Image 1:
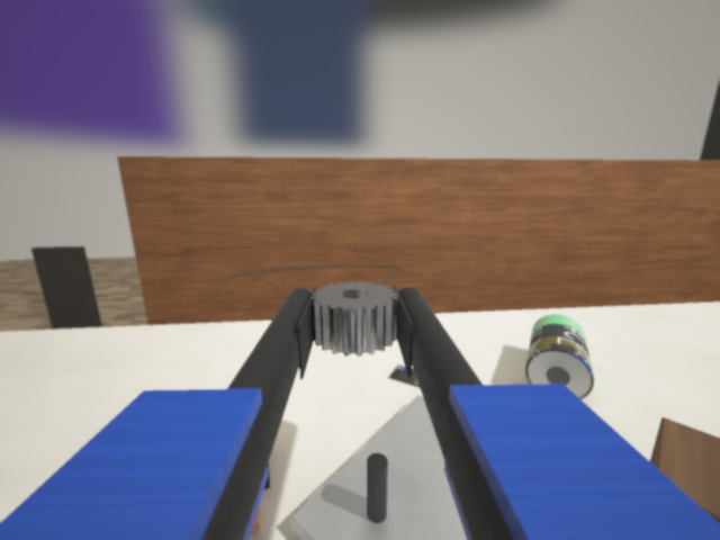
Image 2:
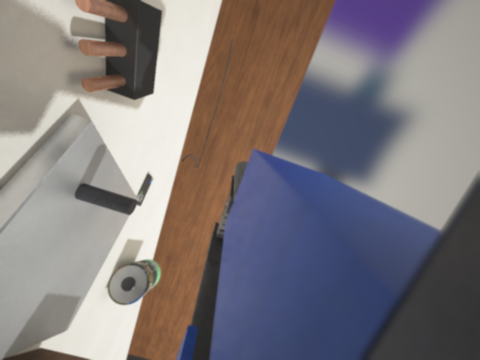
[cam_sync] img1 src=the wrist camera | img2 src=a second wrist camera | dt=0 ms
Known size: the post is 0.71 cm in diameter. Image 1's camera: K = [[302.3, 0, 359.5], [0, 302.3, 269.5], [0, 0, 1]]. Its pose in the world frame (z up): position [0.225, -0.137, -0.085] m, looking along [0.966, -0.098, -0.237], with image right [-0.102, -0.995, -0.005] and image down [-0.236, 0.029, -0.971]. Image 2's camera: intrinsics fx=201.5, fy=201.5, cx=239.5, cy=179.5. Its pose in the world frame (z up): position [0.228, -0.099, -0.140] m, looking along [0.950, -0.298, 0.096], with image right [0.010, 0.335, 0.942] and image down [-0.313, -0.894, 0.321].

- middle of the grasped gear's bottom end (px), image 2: (225, 208)
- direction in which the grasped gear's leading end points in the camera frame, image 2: [-0.94, -0.32, -0.09]
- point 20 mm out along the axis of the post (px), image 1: (377, 409)
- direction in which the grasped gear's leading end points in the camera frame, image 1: [0.01, 0.97, 0.25]
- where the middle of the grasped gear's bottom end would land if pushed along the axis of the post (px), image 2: (150, 183)
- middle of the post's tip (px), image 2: (132, 207)
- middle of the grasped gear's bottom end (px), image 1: (354, 334)
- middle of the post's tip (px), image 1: (377, 461)
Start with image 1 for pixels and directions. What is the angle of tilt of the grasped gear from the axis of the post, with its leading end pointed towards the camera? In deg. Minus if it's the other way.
-1
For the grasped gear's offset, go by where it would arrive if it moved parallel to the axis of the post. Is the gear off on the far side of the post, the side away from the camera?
Yes
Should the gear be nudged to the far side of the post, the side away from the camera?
No
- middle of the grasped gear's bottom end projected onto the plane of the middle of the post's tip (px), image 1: (355, 429)
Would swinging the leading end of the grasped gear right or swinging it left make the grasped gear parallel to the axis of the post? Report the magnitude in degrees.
0 degrees
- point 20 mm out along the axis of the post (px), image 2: (177, 221)
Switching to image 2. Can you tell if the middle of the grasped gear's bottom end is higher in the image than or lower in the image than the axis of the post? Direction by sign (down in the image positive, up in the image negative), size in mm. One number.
-13
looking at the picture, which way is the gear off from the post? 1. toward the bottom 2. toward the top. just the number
2
